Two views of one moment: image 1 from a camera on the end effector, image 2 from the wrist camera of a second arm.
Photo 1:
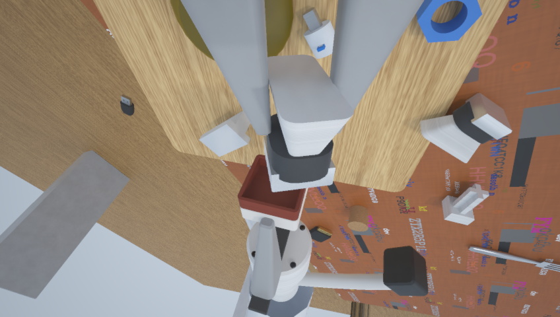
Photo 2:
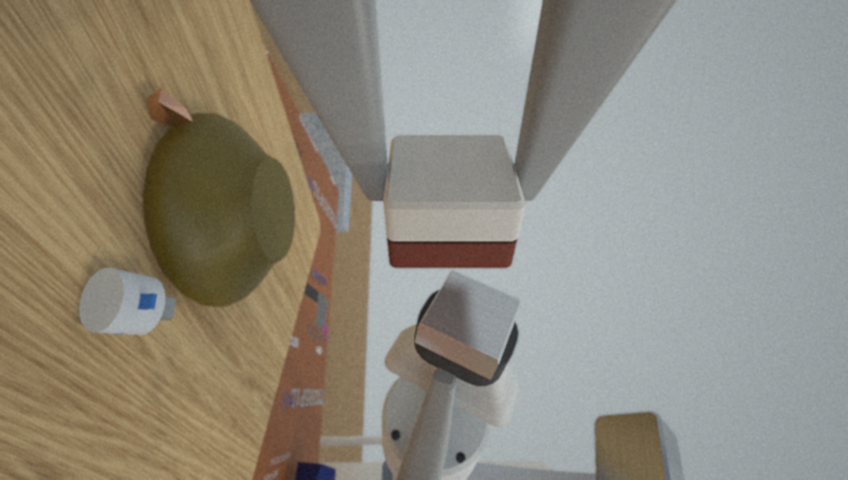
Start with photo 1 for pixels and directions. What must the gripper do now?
Tilt the gripped insert's back end 7 degrees towards the camera, pivoting on its tip. Roll it 26 degrees clockwise, as seen from its back end. Shift the gripped insert 11.5 mm left and 12.9 mm away from the camera. Then guide it straight in.
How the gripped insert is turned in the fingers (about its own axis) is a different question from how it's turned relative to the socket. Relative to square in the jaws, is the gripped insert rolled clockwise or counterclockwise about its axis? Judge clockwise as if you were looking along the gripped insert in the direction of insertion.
Counterclockwise
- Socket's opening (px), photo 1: [275, 180]
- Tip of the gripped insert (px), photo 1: [295, 168]
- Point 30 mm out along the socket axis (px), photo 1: [273, 146]
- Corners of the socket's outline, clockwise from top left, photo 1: [259, 156], [306, 166], [294, 208], [241, 195]
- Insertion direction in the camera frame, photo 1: [0.01, 0.67, 0.74]
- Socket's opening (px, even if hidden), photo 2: [448, 226]
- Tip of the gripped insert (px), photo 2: [473, 310]
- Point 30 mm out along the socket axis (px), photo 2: [445, 284]
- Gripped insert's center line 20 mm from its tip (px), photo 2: [462, 340]
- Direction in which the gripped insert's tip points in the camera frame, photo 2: [0.12, -0.71, -0.70]
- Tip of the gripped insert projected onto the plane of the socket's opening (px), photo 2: [480, 258]
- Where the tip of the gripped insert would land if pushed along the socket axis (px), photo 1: [294, 198]
